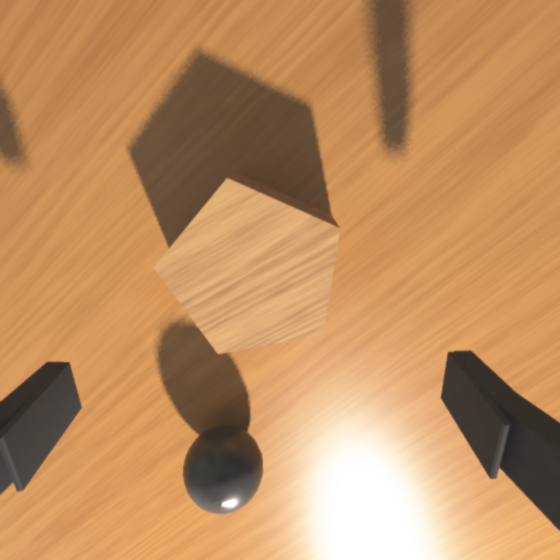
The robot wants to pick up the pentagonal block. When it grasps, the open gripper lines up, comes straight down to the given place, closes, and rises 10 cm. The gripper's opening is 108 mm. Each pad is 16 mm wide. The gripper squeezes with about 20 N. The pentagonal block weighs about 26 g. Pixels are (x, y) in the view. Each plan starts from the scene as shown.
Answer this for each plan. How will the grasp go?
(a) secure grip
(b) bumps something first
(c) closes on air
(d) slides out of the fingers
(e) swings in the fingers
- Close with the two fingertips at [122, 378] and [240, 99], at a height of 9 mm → a
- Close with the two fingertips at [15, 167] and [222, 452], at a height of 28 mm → c
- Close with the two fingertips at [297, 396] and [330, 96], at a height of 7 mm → a
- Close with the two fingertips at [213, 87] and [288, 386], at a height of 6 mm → a
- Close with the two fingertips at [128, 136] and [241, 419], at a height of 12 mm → b
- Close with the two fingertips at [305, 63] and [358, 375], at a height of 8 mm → d
